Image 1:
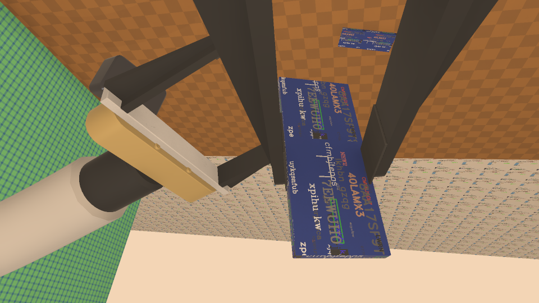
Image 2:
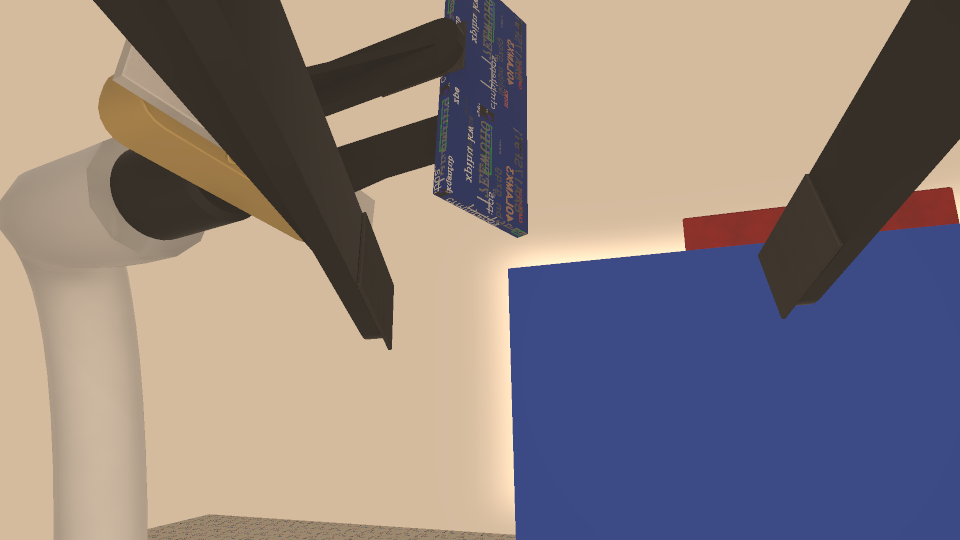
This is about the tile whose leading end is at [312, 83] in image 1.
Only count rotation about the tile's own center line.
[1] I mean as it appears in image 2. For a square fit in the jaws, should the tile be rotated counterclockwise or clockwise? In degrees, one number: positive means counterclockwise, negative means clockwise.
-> -15
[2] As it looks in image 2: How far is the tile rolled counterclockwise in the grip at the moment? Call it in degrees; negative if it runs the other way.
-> 15
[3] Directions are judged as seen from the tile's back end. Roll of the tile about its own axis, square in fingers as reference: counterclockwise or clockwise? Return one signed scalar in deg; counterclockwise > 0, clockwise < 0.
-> -15
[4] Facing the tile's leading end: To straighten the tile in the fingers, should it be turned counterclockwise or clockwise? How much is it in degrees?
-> 15 deg clockwise
